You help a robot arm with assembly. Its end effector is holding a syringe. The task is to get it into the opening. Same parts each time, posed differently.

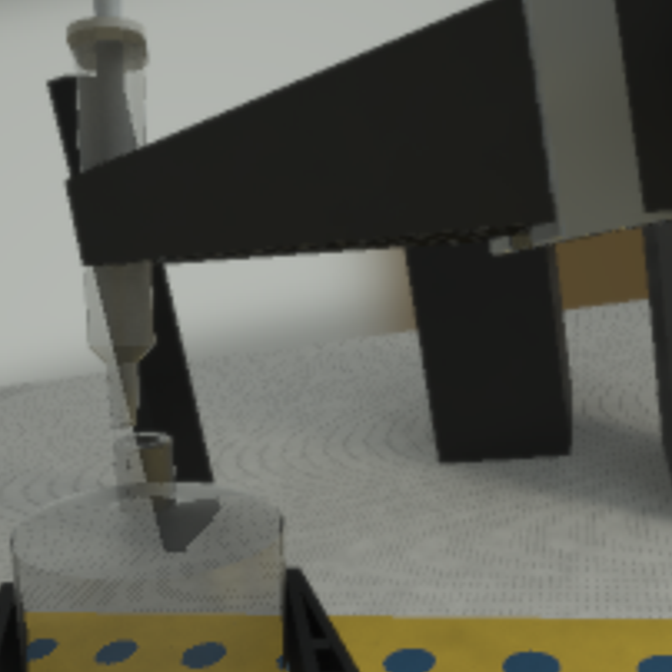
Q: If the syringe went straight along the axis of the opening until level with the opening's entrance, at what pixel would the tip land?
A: (125, 440)

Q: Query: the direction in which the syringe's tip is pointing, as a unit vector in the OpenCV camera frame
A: [0.03, 1.00, 0.08]

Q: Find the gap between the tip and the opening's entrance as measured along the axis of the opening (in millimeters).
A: 2.5 mm

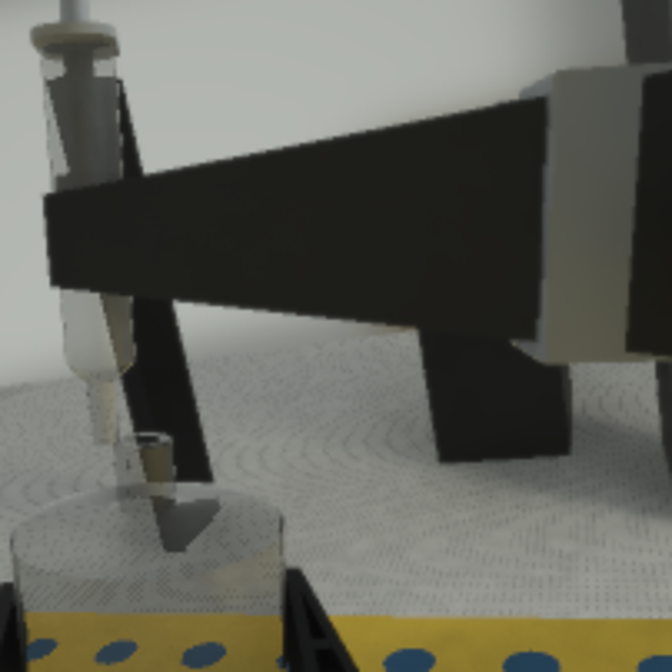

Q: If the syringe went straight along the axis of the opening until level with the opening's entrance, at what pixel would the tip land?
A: (106, 445)

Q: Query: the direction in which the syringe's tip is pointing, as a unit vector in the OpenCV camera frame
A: [0.05, 0.97, 0.22]

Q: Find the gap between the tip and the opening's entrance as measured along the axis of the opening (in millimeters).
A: 0.4 mm

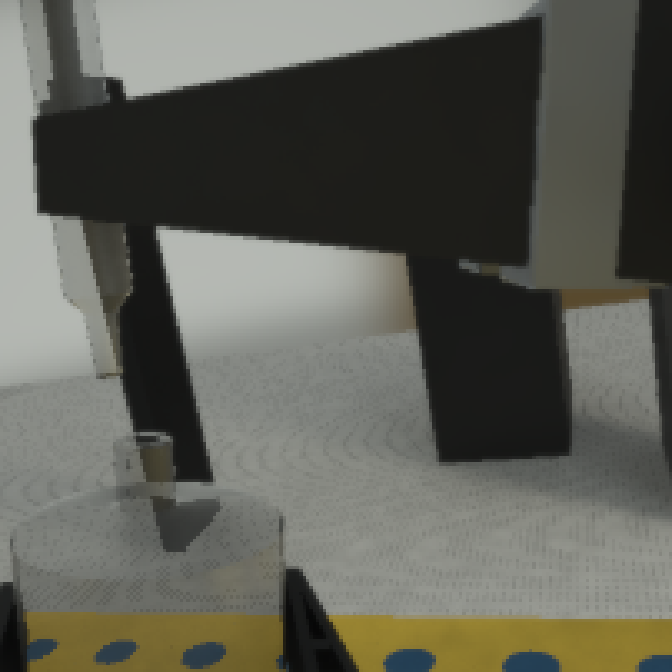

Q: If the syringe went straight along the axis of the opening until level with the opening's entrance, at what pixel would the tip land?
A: (114, 443)

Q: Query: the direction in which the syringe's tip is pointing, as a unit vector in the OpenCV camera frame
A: [0.11, 0.97, 0.23]

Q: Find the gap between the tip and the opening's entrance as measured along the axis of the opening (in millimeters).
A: 11.8 mm

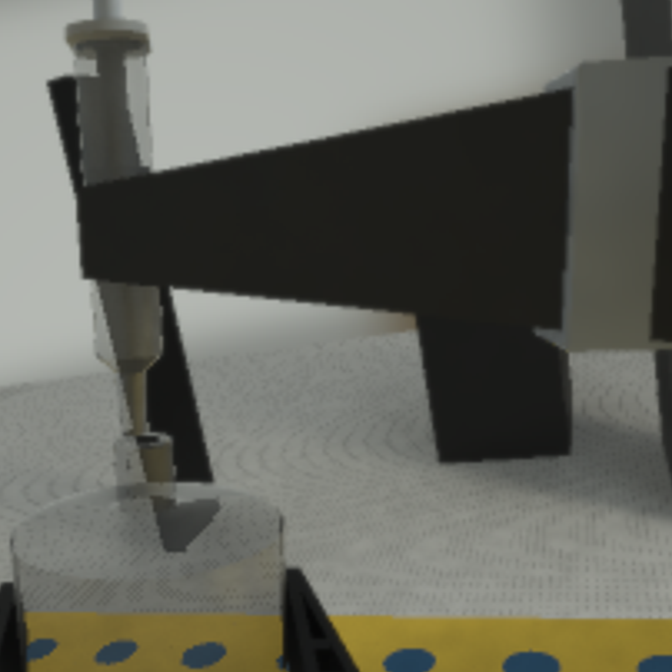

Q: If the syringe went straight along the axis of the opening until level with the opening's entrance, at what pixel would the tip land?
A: (134, 439)

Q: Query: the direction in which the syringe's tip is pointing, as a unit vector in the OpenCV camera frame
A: [0.05, 0.98, 0.21]

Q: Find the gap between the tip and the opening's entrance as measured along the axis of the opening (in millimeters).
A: 1.2 mm

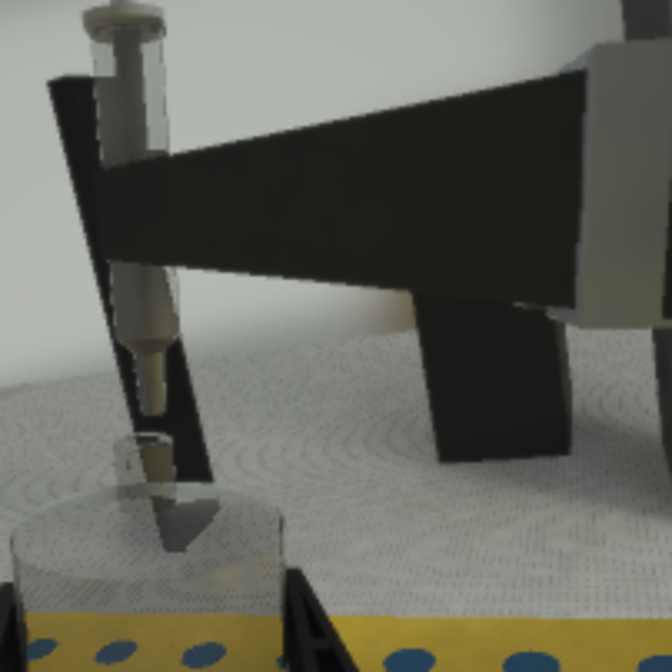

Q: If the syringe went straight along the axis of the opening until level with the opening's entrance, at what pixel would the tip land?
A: (154, 433)

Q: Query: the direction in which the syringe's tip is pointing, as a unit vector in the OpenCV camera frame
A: [0.06, 0.97, 0.23]

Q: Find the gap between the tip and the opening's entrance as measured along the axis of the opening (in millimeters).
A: 3.9 mm

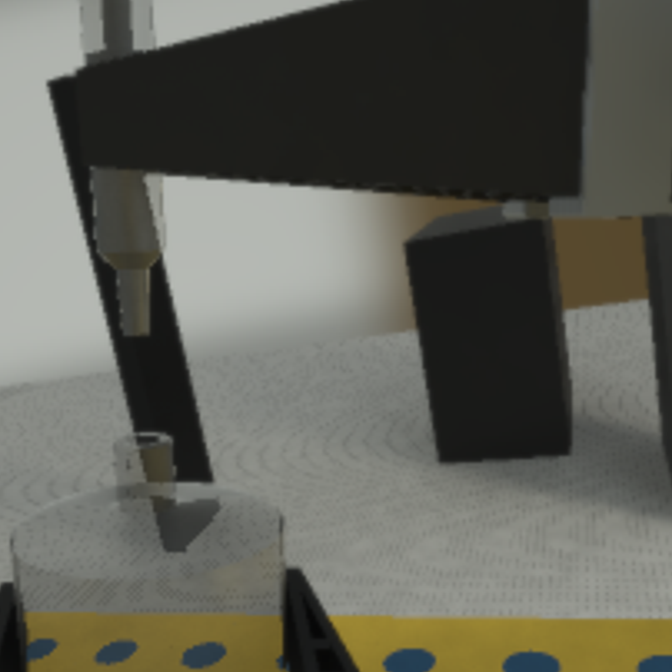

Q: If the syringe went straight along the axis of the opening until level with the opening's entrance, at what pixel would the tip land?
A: (142, 439)

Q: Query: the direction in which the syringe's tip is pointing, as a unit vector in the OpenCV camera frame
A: [0.05, 0.98, 0.21]

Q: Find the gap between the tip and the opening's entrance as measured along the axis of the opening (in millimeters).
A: 18.4 mm

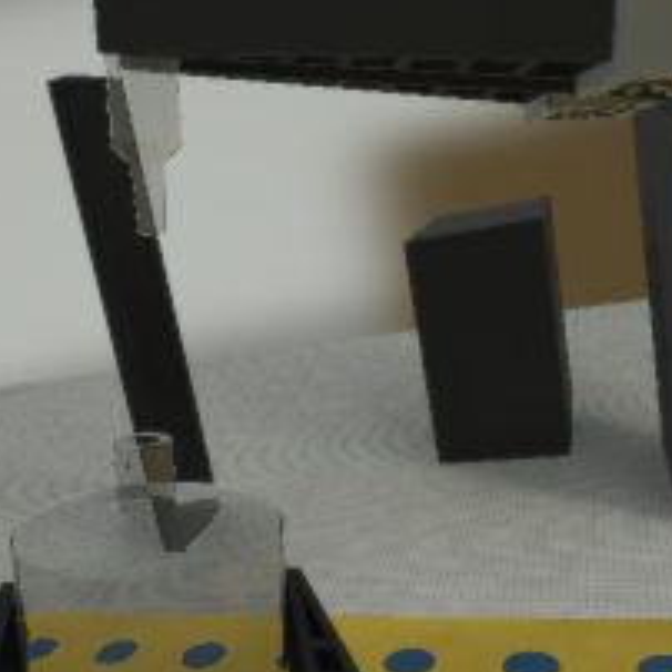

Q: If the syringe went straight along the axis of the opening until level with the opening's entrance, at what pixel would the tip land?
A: (164, 439)

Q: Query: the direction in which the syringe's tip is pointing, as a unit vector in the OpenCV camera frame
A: [0.06, 0.98, 0.18]

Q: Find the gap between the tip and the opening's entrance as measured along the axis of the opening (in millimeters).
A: 35.0 mm

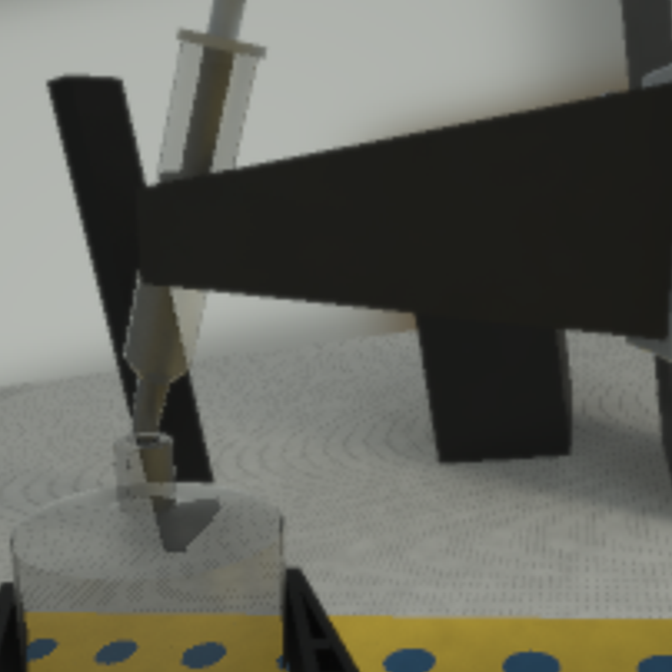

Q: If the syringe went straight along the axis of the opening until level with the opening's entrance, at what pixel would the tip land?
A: (142, 439)

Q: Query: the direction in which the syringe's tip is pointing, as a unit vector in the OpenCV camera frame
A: [-0.20, 0.90, 0.39]

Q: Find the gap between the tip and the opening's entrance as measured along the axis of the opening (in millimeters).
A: 0.8 mm
